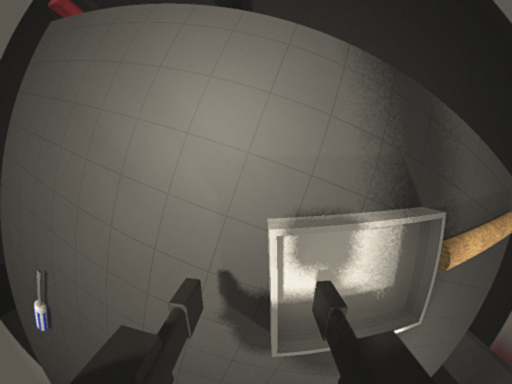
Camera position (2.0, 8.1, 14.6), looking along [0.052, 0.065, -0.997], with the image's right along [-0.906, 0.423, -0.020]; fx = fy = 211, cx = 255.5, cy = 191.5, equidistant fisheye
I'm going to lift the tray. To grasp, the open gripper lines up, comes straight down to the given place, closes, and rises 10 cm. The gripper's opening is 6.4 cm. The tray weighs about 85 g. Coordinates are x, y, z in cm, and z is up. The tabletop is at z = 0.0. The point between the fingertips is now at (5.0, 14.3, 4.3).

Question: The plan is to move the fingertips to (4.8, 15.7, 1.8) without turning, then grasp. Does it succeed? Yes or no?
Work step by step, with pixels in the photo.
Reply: Open fingertips: (223, 291) and (314, 292)
Their height above the table: 1.8 cm
Way in: clear.
The fingers overlap it by 1.2 cm from their tips.
Width at the pads: 0.4 cm
Once gripped, the pads press on it head-on.
Weight: about 85 g
Center of mass: (357, 280), 6.7 cm horizontally from the middle of where it's gripped
The pads can hold that.
Answer: Yes
